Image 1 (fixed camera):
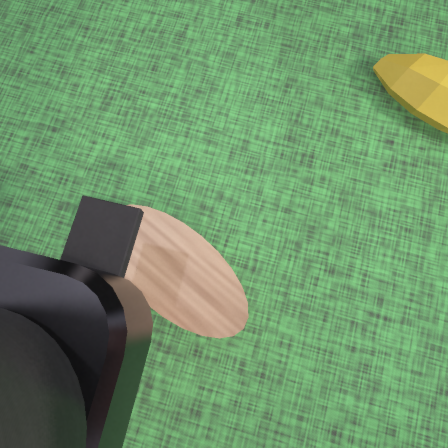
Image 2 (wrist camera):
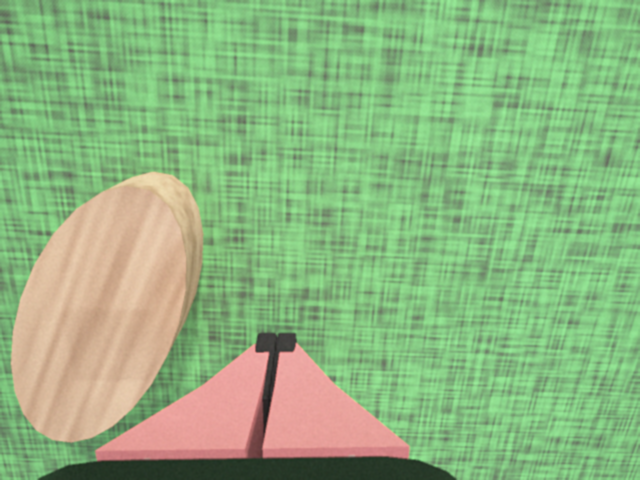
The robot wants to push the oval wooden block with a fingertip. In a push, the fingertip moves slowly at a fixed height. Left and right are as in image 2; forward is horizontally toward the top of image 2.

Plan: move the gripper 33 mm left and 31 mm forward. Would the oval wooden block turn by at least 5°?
Yes.

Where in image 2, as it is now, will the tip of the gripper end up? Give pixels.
(160, 269)

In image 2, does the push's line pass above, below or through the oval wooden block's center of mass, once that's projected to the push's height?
Above it

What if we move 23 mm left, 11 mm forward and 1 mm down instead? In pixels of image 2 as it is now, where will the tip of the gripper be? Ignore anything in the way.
(202, 326)

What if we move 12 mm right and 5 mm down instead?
(314, 347)

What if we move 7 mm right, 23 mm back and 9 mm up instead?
(300, 435)

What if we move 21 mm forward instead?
(275, 297)
